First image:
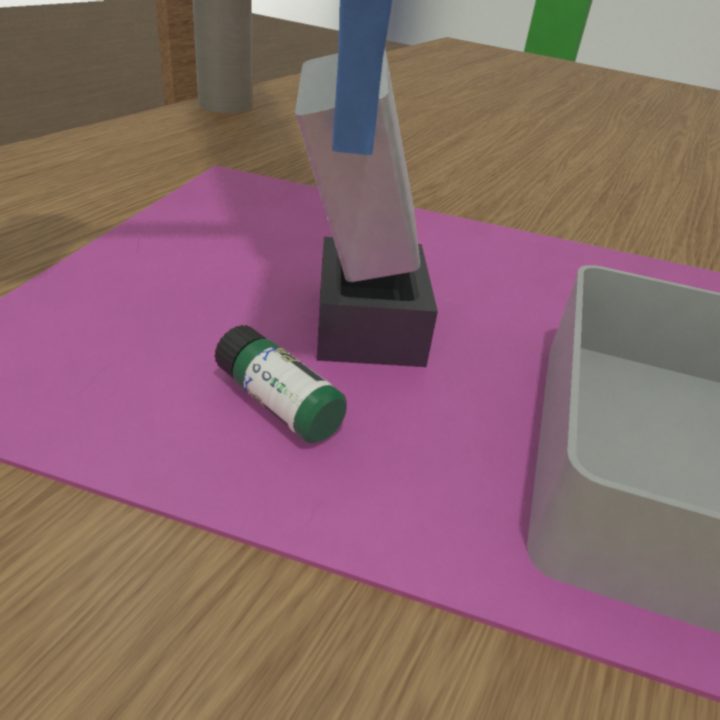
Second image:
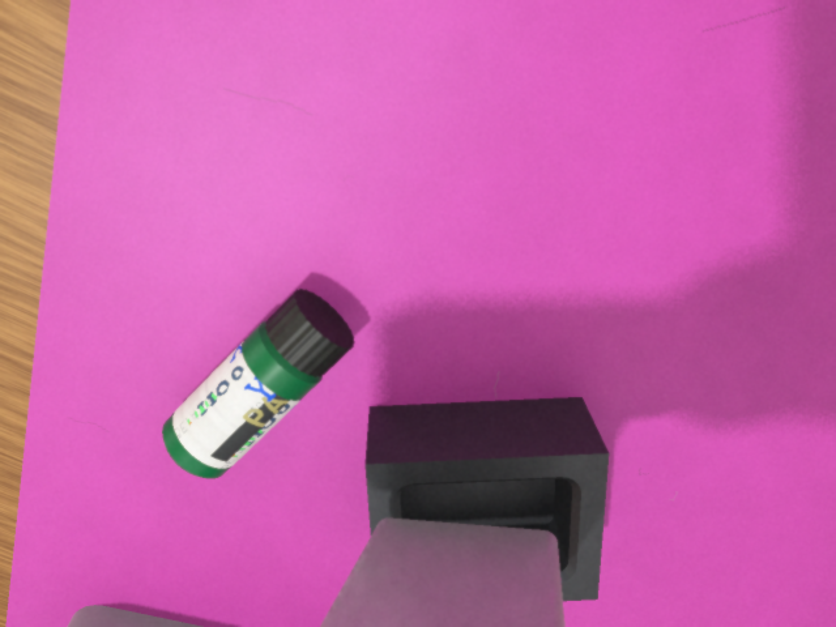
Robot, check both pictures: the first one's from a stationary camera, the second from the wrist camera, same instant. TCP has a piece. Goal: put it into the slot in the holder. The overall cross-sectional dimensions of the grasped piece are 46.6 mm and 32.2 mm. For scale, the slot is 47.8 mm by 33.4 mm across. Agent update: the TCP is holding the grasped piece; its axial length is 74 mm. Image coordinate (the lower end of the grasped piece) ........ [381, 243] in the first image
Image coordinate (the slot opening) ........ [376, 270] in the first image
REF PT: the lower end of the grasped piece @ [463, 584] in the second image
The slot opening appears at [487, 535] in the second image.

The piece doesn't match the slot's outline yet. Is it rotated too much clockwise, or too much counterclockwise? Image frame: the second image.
It's rotated too much clockwise.
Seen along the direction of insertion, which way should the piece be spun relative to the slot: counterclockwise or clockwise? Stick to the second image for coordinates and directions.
It should be spun counterclockwise.
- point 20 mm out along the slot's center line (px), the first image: [380, 231]
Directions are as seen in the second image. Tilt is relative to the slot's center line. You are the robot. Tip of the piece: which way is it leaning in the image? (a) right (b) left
a
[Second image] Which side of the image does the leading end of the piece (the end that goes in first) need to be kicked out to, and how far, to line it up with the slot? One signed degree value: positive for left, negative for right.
8°
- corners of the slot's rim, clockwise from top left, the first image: [340, 245], [406, 250], [415, 299], [340, 294]
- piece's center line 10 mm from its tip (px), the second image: [460, 603]
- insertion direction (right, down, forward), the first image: [-0.10, 0.80, 0.60]
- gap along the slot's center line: 18 mm
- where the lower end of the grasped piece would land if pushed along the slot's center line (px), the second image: [458, 536]
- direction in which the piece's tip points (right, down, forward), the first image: [0.21, 0.66, 0.72]
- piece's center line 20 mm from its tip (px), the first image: [372, 205]
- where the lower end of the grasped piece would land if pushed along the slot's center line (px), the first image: [376, 279]
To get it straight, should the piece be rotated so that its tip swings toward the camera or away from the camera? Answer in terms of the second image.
Toward the camera
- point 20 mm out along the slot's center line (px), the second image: [496, 587]
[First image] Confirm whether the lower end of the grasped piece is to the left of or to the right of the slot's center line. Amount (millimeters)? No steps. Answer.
1 mm right
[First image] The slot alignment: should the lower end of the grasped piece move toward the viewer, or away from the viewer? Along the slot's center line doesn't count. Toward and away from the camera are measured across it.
away
